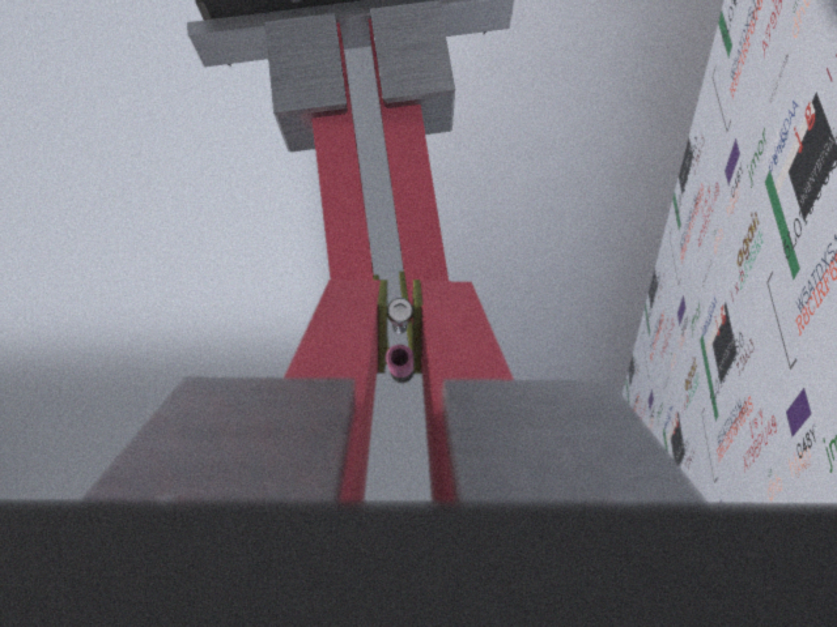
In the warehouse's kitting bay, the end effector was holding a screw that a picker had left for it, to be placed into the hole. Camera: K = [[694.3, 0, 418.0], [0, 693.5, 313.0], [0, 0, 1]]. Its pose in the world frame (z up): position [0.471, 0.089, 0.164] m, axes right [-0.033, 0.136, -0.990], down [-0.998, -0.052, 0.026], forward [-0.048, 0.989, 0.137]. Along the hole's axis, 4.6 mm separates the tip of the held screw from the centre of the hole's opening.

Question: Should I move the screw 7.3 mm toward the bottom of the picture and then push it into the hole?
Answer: Not yet. Swing the screw's tail end 2 deg to the left, pivoting on its leading end. Then make that move, and push it straight in.
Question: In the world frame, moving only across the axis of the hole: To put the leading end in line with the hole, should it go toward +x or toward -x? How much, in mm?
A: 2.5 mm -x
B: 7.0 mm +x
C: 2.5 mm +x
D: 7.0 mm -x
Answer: D
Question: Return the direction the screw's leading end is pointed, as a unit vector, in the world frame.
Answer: [-0.27, 0.95, 0.17]
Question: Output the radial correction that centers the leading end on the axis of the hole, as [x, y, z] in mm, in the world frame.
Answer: [-7.0, -2.1, 0.1]
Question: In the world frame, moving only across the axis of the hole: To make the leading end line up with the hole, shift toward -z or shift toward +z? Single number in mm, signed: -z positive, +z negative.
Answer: -0.1
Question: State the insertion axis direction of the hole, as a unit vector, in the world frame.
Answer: [-0.28, 0.95, 0.13]
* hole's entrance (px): (399, 357)
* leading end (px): (399, 326)
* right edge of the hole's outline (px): (408, 357)
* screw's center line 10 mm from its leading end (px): (400, 318)
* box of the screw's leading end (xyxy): [392, 319, 407, 334]
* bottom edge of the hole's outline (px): (399, 366)
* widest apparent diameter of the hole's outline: 18 px
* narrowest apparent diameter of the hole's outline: 18 px
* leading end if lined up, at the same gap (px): (399, 354)
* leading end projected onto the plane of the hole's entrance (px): (400, 330)
